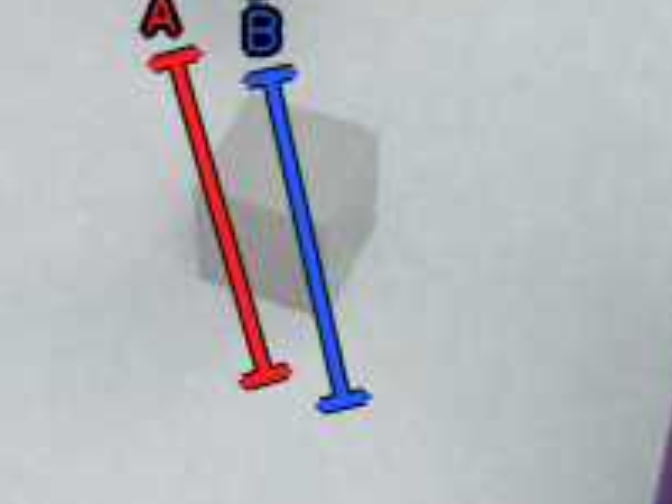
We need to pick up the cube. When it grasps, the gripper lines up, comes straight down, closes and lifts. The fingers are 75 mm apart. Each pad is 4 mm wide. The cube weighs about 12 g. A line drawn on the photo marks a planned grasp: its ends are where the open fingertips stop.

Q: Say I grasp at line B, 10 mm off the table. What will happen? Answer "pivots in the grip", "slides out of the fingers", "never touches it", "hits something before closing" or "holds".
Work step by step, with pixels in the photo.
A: Open fingertips: [270, 76] and [343, 401]
Way in: clear.
The fingers overlap it by 14 mm from their tips.
Width at the pads: 31 mm
Once gripped, the pads press on it about 5° from head-on.
Weight: about 12 g
Center of mass: [288, 205], 3 mm horizontally from the middle of where it's gripped
The pads can hold that.
Answer: holds
